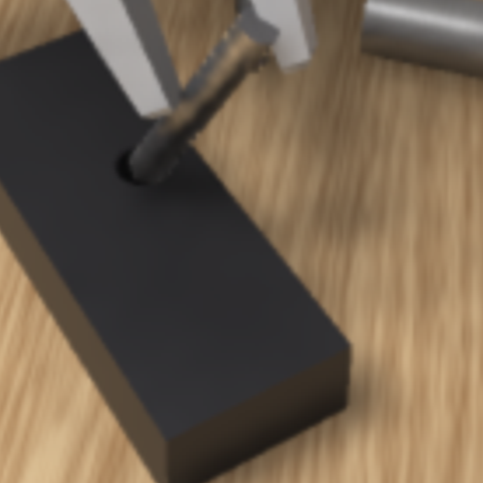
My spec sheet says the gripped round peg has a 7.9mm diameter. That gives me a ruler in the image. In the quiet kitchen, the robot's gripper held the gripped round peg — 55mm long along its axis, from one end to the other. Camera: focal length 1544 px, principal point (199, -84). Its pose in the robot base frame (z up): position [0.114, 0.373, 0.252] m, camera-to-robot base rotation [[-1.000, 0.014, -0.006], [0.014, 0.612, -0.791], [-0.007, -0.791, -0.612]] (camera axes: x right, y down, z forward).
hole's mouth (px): (141, 164)
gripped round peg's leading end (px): (139, 177)
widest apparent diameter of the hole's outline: 50 px
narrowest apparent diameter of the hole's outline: 37 px
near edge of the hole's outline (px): (142, 183)
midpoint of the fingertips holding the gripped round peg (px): (233, 87)
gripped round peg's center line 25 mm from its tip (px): (189, 113)
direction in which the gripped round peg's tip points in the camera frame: [-0.41, 0.60, 0.69]
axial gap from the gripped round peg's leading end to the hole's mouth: 1.6 mm
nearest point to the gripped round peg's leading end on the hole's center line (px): (141, 159)
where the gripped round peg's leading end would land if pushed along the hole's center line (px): (139, 182)
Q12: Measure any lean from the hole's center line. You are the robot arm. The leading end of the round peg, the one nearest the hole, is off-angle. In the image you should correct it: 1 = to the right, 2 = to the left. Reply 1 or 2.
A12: 1
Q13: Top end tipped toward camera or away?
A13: toward
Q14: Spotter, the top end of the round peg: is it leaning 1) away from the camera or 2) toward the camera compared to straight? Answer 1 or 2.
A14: 2
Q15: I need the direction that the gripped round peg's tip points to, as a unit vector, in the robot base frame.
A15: [0.41, -0.18, -0.89]
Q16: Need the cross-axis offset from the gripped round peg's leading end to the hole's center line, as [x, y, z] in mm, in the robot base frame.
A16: [-0.3, -5.0, 0.0]
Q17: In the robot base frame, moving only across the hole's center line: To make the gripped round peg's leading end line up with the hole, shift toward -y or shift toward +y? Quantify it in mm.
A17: 5.0 mm -y
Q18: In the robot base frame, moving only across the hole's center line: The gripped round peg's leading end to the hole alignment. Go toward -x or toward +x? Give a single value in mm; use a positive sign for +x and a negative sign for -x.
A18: -0.3
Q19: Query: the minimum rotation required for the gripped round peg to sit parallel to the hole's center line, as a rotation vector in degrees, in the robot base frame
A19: [11, 25, 0]
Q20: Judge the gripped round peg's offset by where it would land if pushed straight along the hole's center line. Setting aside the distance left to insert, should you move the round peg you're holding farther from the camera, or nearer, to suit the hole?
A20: Farther
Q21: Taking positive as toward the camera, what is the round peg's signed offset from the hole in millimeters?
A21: +5.0 mm
